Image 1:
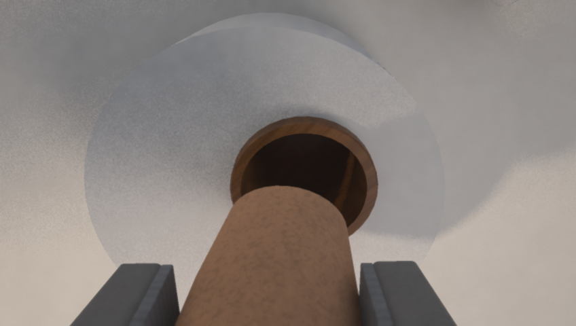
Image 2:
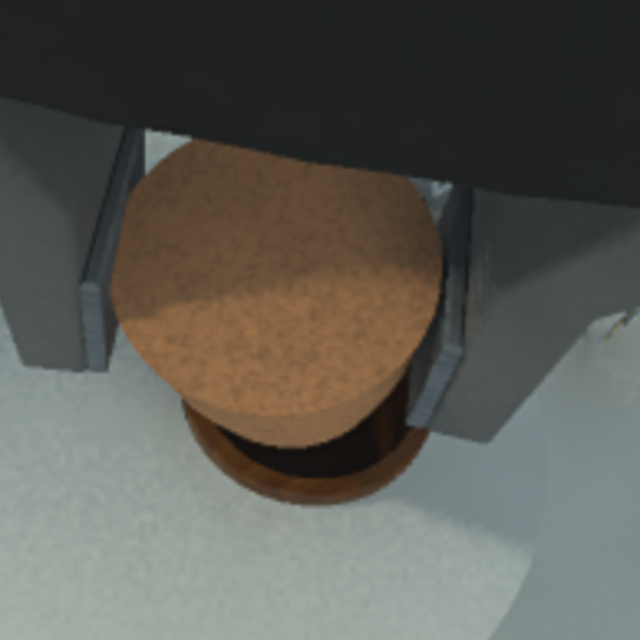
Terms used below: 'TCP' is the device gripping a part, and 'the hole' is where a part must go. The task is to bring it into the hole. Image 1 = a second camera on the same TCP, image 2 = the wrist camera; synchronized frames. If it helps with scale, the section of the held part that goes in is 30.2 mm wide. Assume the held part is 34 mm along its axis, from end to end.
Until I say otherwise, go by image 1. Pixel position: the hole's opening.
(303, 192)

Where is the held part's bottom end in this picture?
(286, 231)

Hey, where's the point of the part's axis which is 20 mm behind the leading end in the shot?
(273, 316)

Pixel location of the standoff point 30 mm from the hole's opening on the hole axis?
(308, 279)

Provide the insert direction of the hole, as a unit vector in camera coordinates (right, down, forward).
[0.02, -0.44, 0.90]

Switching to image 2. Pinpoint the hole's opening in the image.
(311, 378)

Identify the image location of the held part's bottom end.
(289, 349)

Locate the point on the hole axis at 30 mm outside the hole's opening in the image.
(342, 271)

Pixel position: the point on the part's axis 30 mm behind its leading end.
(275, 273)

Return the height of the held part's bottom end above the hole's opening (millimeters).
12.4 mm

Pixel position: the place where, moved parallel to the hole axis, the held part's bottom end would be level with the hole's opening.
(280, 388)

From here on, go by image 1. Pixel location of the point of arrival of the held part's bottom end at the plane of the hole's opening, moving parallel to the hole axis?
(287, 201)

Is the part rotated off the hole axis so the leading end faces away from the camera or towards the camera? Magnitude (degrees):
Towards, 12.2 degrees

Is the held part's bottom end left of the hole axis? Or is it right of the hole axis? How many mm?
Left, 4.0 mm

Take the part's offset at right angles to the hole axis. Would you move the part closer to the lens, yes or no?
Yes

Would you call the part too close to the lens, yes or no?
No

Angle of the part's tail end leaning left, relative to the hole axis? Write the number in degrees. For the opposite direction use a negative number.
6.3

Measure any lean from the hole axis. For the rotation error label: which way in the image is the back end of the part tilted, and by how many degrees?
Left, 6.3°

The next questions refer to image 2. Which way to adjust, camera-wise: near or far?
Far.

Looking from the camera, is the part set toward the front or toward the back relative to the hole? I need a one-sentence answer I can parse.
It is set toward the front.
